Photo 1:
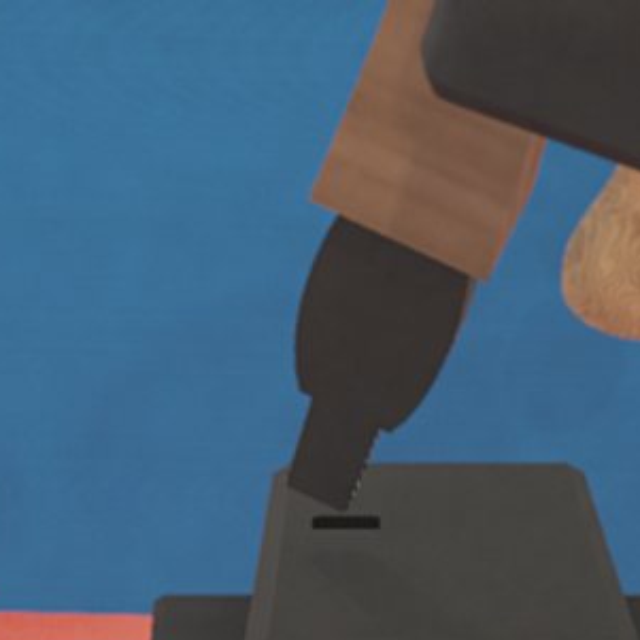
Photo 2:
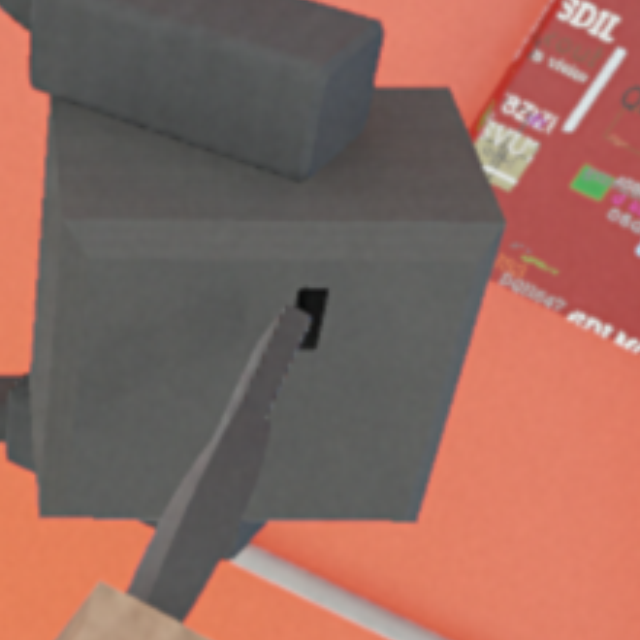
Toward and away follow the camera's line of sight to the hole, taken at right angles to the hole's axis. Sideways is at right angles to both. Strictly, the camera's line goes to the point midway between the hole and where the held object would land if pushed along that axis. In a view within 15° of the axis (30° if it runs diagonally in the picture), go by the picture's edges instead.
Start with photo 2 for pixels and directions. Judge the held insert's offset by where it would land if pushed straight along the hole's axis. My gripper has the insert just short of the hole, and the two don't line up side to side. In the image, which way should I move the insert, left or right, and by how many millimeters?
Right, 1.5 mm
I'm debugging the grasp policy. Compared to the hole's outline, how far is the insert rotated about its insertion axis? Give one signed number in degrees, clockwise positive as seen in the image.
17°
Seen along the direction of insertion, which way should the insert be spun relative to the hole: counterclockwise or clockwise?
It should be spun counterclockwise.
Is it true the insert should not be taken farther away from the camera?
No
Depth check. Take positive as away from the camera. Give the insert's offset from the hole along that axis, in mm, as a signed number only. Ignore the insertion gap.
-2.4
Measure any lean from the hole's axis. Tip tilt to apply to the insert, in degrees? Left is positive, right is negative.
+28°
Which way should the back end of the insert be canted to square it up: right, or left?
It should be canted right.
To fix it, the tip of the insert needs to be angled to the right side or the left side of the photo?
It needs to be angled to the left side.
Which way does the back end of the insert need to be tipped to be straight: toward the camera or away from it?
The back end needs to be tipped toward the camera.
